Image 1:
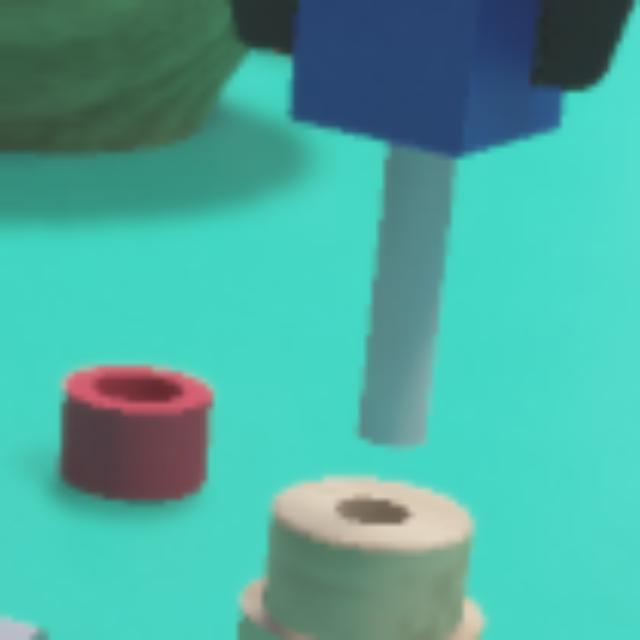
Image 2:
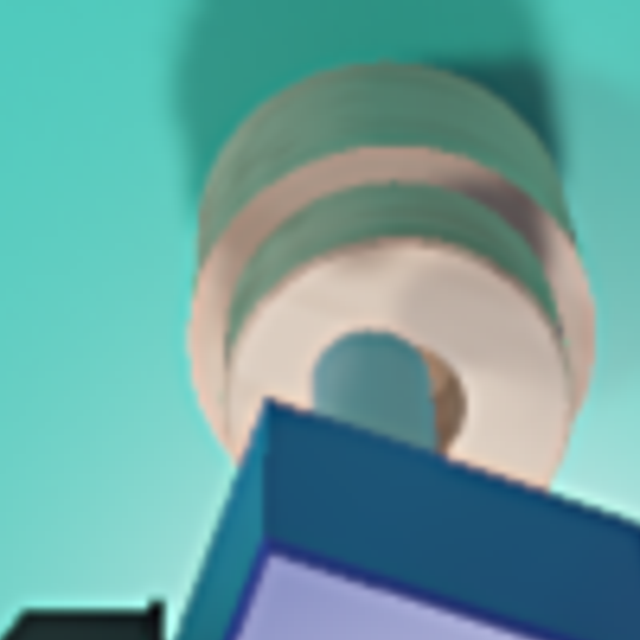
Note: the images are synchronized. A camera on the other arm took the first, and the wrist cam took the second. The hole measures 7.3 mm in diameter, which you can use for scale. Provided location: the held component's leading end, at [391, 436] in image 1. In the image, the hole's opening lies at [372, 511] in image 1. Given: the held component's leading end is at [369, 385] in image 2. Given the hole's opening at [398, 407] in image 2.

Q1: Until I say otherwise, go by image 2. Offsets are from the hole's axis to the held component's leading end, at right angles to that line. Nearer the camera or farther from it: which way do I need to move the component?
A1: Farther from it.

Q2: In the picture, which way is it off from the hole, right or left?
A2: left

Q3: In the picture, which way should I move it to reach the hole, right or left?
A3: right

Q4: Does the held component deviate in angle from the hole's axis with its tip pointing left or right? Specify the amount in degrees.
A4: 0 deg
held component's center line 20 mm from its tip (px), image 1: [415, 215]
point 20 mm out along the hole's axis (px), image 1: [395, 300]
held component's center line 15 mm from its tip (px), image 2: [378, 509]
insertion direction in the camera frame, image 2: [-0.01, -0.21, 0.98]
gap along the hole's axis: 9.1 mm
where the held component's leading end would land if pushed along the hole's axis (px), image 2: [365, 320]
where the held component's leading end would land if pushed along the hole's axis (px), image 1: [380, 531]
